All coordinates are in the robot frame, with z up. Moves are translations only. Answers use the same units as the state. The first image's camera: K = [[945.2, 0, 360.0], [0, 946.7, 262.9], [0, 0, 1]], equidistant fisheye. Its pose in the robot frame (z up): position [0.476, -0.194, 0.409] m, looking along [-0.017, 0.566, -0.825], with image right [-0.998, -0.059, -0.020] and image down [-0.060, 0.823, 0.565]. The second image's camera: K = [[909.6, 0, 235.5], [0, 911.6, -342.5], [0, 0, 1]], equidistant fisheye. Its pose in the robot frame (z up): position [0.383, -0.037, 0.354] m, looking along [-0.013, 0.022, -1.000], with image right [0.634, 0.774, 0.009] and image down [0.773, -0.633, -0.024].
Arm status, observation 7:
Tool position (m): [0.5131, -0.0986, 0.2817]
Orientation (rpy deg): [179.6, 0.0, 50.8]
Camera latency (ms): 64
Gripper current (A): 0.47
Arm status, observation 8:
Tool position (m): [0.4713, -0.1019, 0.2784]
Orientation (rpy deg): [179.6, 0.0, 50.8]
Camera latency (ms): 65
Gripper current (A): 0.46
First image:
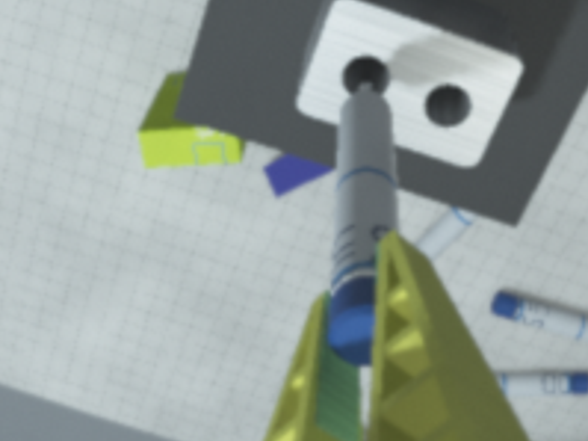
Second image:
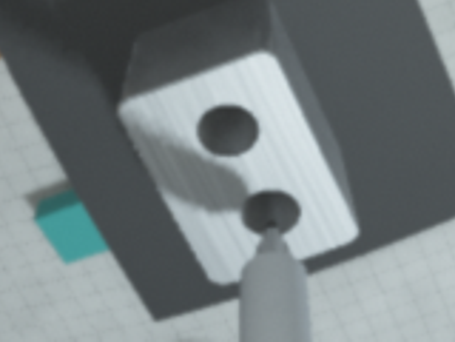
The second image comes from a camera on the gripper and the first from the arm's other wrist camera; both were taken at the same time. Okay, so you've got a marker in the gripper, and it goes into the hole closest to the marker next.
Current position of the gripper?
[0.4713, -0.1019, 0.2784]
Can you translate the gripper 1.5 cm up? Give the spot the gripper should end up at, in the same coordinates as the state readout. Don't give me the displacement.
[0.4713, -0.1019, 0.2934]
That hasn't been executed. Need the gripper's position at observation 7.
[0.5131, -0.0986, 0.2817]
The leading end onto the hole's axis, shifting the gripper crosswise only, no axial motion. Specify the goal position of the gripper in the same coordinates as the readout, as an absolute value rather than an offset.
[0.4713, -0.1019, 0.2784]
